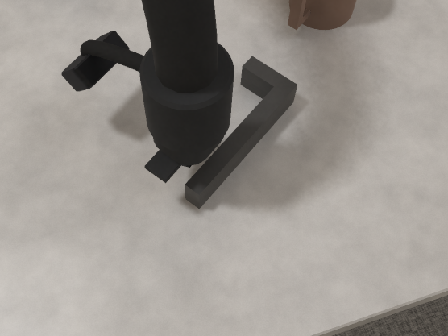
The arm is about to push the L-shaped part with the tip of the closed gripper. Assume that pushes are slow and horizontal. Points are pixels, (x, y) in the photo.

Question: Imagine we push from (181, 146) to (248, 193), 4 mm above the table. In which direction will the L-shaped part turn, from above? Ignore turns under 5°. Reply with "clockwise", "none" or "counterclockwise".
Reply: counterclockwise
